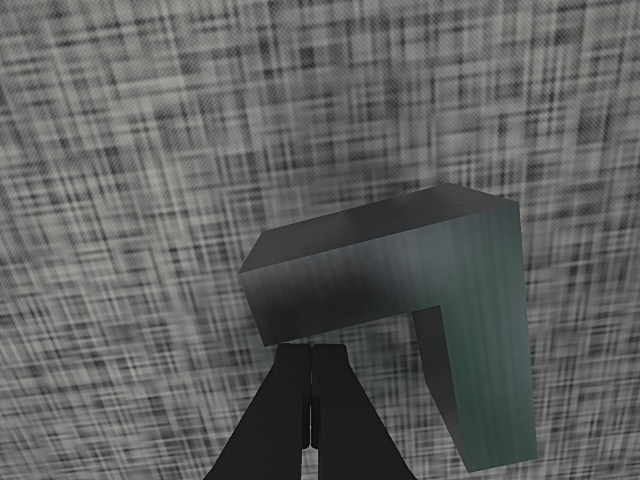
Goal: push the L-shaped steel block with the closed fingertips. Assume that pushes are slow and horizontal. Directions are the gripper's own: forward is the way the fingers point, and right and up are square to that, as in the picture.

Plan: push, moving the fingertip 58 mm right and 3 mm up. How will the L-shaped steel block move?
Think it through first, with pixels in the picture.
The push goes from (311, 367) to (501, 362).
In the picture, it goes mostly right.
The center of mass is at (415, 299). Projected to the push's height, it's at (412, 295).
The push's line passes below the center of mass.
Pushing right, below the center of mass, turns it counterclockwise.
Answer: It slides, and turns counterclockwise by about 40° (seen from above).

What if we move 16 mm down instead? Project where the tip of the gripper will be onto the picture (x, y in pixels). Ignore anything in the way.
(310, 409)

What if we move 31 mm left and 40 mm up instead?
(197, 241)

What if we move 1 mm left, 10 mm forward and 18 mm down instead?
(307, 392)
